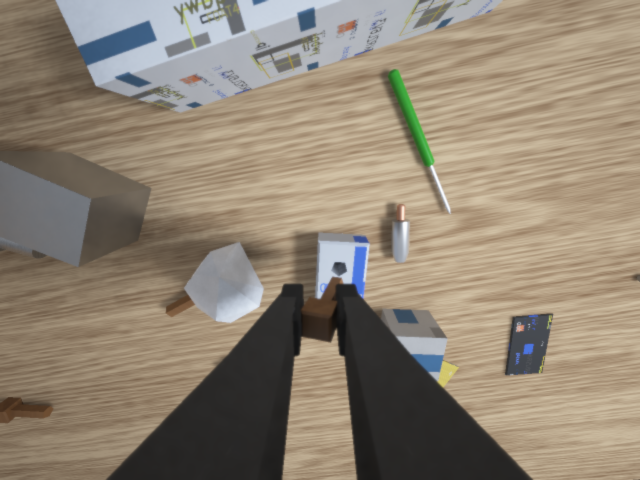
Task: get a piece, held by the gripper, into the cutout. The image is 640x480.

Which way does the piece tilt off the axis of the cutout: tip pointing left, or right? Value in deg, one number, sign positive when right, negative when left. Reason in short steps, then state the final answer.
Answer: Tip at [336, 283]
30 mm back along its center line: [323, 310]
If it were straight, that would be at [339, 312]
The difference has a component of 15.8 px left
At about 2.05 px/mm, that's 15.8 / 2.05 = 7.7 mm
Its rear end leans asin(7.7 / 30) = 15° that way, so its tip points right
Answer: 15
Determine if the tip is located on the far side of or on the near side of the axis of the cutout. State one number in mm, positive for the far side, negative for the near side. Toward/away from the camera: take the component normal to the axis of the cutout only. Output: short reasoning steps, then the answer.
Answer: Tip at [336, 283], cutout at [339, 268]
Gap along the axis ≈ 19.3 mm
Pushed straight in, it lands at [335, 269]
Its miss has a component of 0.4 px to the far side
Scale that way ≈ 1.36 px/mm
Offset = 0.4 / 1.36 = 0.3 mm
Answer: 0.3
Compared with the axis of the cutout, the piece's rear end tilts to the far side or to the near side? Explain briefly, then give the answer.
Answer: Tip at [336, 283]
30 mm back along its center line: [323, 310]
If it were straight, that would be at [339, 312]
The difference has a component of 2.2 px to the near side
At about 1.78 px/mm, that's 2.2 / 1.78 = 1.2 mm
Its rear end leans asin(1.2 / 30) = 2° that way, so its tip points to the far side
Answer: near side
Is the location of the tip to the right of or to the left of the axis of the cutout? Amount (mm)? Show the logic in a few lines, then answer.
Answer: Tip at [336, 283], cutout at [339, 268]
Gap along the axis ≈ 19.3 mm
Pushed straight in, it lands at [335, 269]
Its miss has a component of 3.9 px left
Scale that way ≈ 1.49 px/mm
Offset = 3.9 / 1.49 = 2.6 mm
Answer: left, 2.6 mm
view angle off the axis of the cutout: 25°
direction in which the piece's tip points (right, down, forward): [0.28, -0.28, 0.92]
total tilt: 15°
